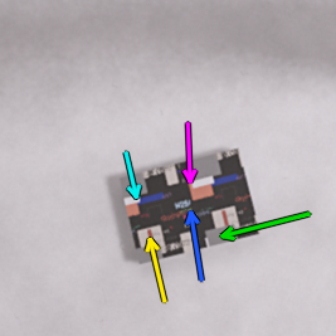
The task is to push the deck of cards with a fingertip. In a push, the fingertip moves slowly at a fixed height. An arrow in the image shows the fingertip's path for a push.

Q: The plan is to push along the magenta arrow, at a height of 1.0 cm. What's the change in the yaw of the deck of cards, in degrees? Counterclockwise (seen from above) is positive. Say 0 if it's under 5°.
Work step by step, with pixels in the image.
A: The push goes from [187, 123] to [190, 181].
In the image, it goes mostly down.
The center of mass is at [190, 205].
The push's line passes through the center of mass.
Pushing down, through the center of mass, slides it with almost no turn.
Answer: 0
